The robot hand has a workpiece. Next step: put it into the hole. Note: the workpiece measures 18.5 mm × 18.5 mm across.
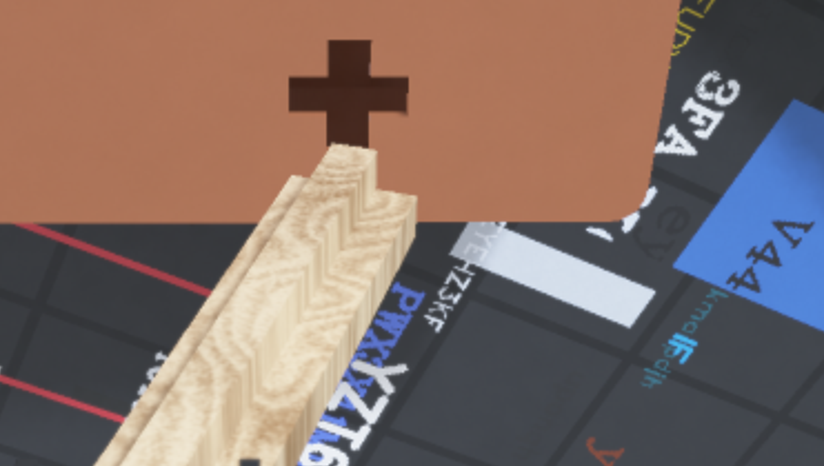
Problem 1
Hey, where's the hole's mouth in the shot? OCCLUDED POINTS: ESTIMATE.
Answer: (348, 97)
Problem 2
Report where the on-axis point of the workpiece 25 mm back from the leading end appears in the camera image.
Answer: (297, 299)
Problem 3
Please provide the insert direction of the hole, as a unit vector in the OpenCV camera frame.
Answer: [-0.02, -0.66, 0.75]
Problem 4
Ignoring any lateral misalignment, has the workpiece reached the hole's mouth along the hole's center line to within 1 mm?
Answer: No
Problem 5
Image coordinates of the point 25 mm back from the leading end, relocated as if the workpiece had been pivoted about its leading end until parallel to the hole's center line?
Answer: (359, 303)
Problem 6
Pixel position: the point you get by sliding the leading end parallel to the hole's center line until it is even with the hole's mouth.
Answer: (347, 103)
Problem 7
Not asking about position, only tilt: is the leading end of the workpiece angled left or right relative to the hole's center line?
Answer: Right
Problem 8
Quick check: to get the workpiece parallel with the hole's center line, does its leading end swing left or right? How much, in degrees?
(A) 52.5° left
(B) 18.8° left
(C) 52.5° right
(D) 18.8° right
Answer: B
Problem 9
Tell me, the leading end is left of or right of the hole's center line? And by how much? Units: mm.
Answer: 0.3 mm left
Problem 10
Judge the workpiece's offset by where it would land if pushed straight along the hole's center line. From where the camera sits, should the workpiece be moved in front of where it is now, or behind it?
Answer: in front
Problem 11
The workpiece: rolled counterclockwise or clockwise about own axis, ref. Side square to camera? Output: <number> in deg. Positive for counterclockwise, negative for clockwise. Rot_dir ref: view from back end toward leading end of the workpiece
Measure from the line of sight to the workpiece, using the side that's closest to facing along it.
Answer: +25.5
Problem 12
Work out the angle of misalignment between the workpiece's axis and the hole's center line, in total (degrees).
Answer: 18.8
